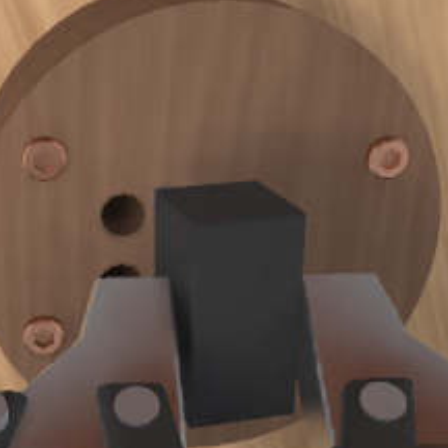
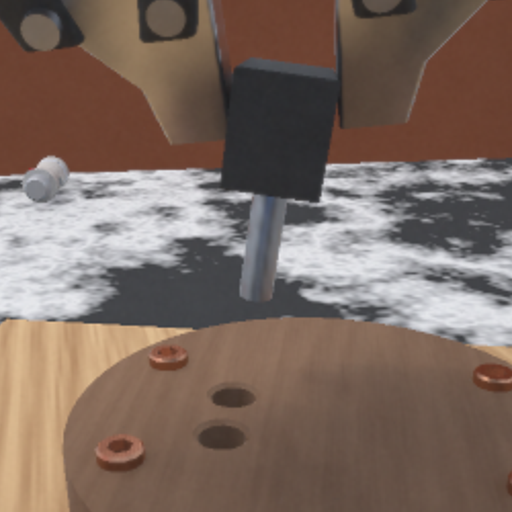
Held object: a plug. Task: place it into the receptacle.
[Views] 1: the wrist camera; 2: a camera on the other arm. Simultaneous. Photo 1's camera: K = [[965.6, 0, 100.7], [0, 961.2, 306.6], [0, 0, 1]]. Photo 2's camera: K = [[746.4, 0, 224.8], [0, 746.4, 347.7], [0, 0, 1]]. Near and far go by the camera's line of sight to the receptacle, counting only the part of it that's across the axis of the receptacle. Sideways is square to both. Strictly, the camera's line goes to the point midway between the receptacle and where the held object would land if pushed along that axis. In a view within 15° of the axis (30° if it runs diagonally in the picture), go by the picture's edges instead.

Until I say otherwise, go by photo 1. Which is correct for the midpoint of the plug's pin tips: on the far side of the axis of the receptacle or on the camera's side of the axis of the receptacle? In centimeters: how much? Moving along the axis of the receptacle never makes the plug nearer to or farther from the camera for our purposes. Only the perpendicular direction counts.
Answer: camera's side, 0.66 cm

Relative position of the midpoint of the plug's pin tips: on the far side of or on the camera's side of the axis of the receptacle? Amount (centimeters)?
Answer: camera's side, 0.66 cm

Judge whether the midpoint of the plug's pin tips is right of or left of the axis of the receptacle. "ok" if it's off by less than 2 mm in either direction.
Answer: right

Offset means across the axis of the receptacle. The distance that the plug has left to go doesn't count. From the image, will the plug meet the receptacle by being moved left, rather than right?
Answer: Yes

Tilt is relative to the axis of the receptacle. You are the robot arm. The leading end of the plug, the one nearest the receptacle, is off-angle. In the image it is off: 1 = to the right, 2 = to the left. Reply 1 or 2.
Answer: 2

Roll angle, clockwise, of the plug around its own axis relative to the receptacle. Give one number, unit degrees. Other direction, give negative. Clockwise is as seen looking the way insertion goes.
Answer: -3

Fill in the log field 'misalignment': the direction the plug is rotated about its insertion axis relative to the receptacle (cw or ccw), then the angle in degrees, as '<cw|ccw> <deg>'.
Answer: ccw 3

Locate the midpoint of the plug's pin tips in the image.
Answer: (166,240)

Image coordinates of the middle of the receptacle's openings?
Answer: (122,252)

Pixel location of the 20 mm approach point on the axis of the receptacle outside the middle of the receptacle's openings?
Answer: (141,302)

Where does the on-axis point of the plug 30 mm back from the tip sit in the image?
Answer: (244,322)

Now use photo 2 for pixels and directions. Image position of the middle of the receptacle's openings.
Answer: (227,413)

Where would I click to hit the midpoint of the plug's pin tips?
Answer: (258,282)

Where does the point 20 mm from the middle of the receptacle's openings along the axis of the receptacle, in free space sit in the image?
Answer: (227,290)

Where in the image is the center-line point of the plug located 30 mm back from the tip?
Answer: (288,74)

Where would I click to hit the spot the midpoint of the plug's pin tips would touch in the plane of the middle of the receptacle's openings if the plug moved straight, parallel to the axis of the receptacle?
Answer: (256,387)

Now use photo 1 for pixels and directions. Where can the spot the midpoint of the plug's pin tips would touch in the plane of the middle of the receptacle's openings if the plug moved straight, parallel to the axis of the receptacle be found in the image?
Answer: (146,200)
